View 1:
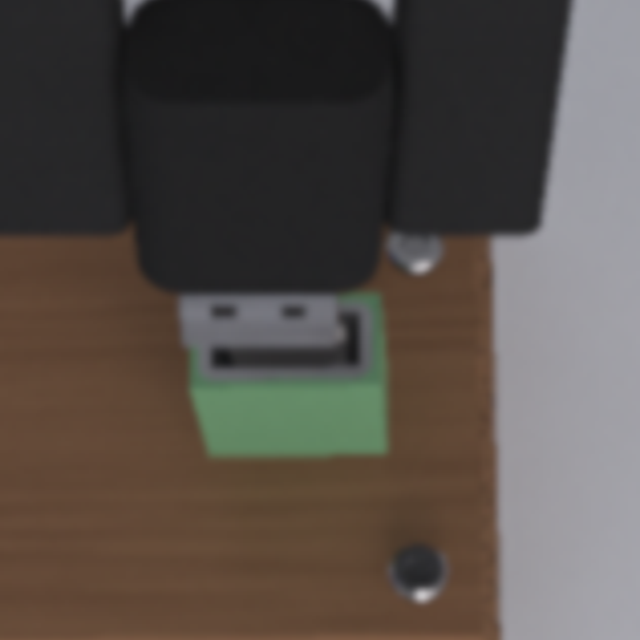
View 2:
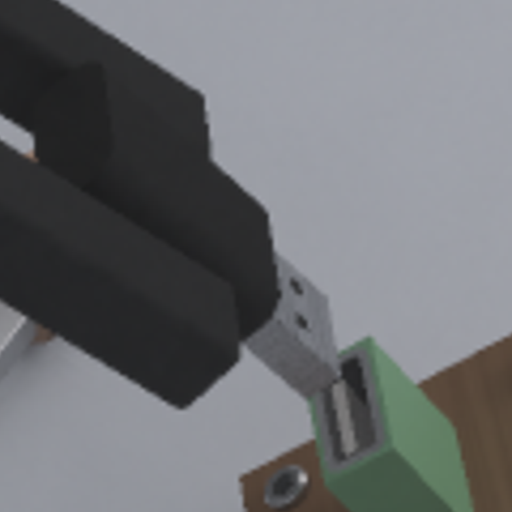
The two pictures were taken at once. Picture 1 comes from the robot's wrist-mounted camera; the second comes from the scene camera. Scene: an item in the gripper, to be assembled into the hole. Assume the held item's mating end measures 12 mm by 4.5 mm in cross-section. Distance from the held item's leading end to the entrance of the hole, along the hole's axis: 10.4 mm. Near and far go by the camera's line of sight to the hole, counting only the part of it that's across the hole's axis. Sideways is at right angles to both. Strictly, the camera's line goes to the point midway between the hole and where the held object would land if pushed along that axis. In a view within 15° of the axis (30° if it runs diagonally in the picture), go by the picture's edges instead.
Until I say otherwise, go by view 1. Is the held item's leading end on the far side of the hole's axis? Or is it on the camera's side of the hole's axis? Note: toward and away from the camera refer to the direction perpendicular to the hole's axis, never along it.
Camera's side
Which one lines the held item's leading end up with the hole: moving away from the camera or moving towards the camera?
Away
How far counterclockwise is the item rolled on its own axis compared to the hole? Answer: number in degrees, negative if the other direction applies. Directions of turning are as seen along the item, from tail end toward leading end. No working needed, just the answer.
+1
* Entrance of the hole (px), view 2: (347, 409)
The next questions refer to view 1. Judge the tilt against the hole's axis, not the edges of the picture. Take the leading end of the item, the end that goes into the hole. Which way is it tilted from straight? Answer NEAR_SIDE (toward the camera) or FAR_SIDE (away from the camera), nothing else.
NEAR_SIDE
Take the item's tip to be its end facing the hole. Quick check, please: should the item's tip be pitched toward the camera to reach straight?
No
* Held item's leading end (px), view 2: (317, 349)
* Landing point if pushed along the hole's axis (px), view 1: (268, 371)
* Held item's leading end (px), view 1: (258, 322)
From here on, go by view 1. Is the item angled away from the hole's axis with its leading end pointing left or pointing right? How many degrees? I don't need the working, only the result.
6° left
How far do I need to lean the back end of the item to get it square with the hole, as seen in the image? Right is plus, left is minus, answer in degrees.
-6°
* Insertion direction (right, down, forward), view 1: [0.08, 0.35, 0.94]
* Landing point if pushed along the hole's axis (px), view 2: (372, 407)
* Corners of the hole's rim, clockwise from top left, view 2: (317, 375), (358, 354), (377, 443), (335, 465)
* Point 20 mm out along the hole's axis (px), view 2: (240, 295)
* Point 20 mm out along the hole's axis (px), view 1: (267, 240)
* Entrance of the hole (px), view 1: (285, 341)
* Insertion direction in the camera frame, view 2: [0.54, 0.60, 0.59]
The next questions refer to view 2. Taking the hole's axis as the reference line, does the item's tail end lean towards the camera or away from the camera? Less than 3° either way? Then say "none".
Away
